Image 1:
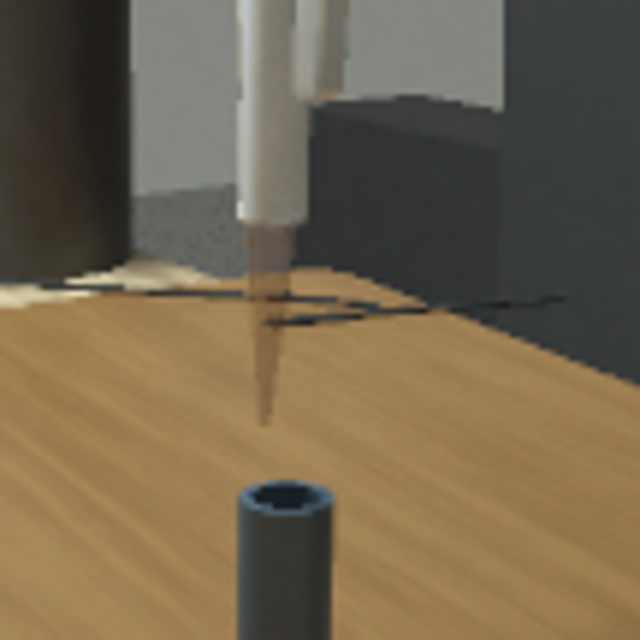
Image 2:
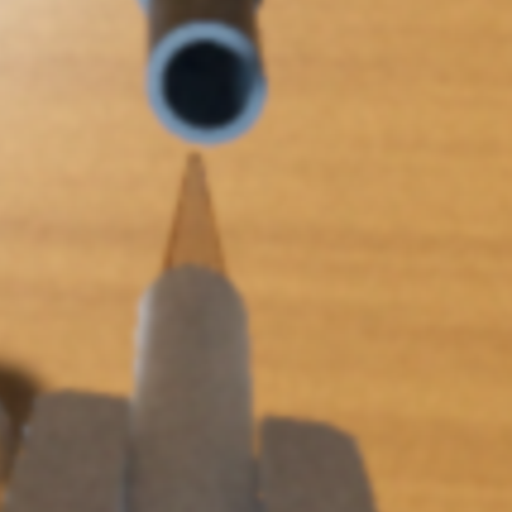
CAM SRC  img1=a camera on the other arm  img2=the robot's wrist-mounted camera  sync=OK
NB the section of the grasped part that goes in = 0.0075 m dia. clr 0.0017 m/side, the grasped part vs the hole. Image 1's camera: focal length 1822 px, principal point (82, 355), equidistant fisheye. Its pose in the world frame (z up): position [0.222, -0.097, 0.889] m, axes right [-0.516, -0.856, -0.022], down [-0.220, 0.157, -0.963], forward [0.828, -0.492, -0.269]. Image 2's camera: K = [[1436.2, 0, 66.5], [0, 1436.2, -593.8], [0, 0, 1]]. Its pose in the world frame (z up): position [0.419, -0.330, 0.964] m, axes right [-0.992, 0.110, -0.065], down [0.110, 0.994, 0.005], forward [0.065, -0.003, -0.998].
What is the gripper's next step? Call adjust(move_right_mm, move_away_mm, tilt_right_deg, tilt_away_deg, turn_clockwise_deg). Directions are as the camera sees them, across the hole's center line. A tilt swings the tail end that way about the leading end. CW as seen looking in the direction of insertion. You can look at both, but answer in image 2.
adjust(1.8, -2.9, 1, 3, 0)

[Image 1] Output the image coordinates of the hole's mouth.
(286, 496)

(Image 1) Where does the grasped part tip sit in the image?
(264, 426)

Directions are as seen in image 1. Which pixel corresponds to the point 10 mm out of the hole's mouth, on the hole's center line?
(287, 431)

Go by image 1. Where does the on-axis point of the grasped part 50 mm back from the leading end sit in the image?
(276, 80)

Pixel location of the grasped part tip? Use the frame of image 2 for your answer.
(194, 158)

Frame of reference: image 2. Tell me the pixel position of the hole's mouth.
(206, 84)

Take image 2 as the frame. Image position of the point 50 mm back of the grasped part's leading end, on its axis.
(192, 474)

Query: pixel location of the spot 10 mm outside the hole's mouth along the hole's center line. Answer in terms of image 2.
(209, 127)

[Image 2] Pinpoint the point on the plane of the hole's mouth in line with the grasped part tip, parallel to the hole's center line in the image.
(192, 109)

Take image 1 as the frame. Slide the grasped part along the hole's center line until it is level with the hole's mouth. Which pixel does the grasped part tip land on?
(263, 496)
